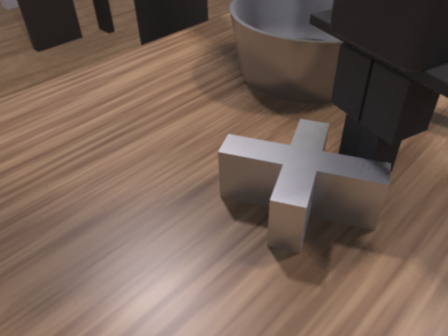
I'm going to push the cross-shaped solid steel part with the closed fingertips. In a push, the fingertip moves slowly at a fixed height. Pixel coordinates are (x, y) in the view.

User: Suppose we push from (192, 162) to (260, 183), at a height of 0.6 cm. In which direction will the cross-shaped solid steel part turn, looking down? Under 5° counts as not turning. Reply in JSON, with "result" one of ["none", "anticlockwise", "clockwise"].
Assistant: {"result": "none"}
